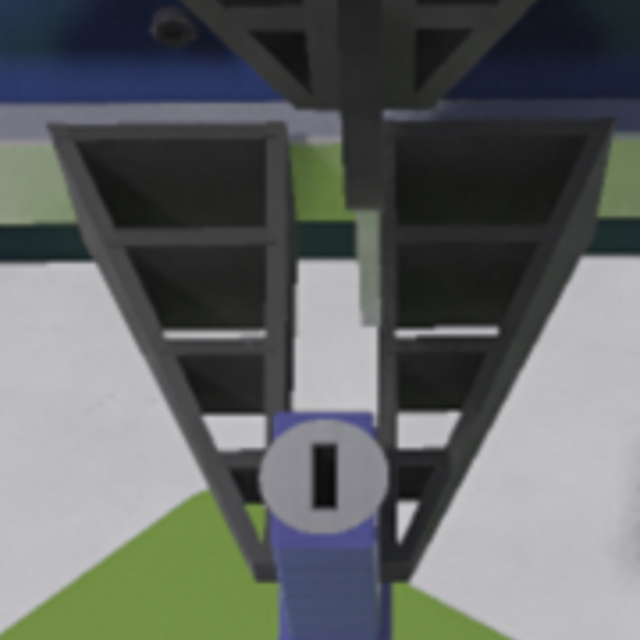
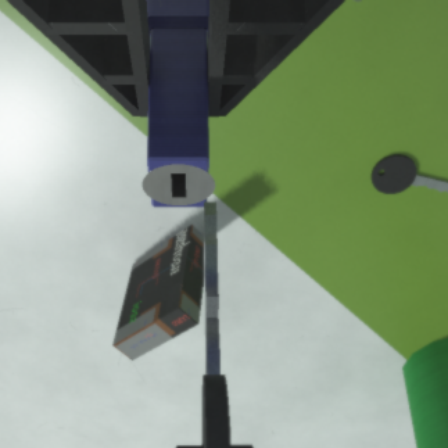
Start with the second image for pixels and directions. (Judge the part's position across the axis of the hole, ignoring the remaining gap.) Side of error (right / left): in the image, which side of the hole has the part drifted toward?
Right
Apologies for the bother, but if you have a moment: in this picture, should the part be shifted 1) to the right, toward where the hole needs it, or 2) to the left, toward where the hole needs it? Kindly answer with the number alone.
2
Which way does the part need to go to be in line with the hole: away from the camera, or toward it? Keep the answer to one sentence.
It needs to go away from the camera.
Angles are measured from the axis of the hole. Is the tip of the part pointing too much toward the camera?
Yes
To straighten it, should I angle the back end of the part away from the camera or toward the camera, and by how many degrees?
Toward the camera, 2 degrees
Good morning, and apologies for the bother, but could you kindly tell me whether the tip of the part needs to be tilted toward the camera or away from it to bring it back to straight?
Away
